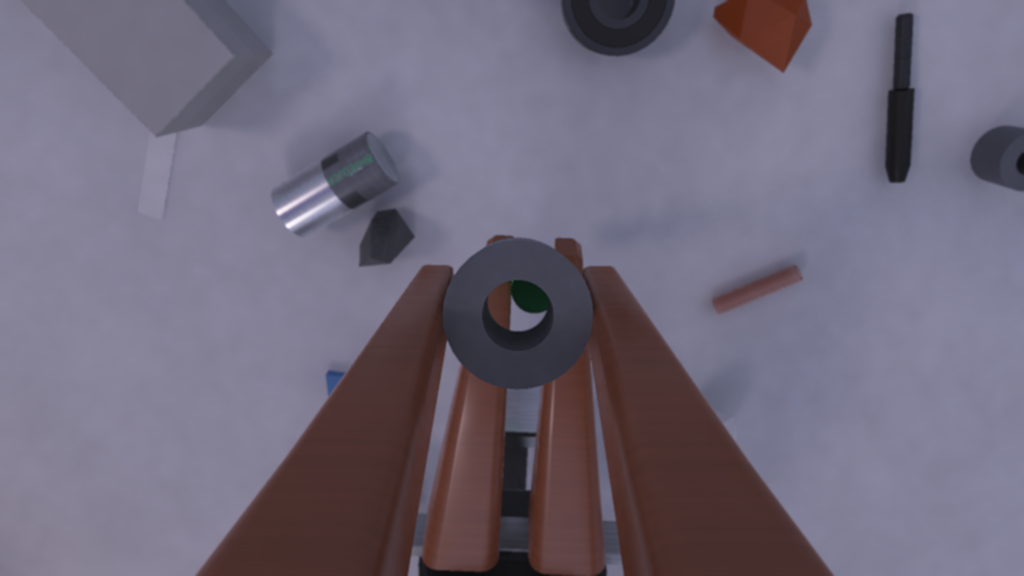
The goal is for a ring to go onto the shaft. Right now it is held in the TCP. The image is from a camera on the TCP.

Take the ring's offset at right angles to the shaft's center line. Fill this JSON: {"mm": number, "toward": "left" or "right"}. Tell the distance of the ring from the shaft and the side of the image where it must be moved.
{"mm": 3.3, "toward": "right"}

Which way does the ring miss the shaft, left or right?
left

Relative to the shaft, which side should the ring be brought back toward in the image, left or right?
Right

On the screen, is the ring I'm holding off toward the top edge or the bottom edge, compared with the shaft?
bottom
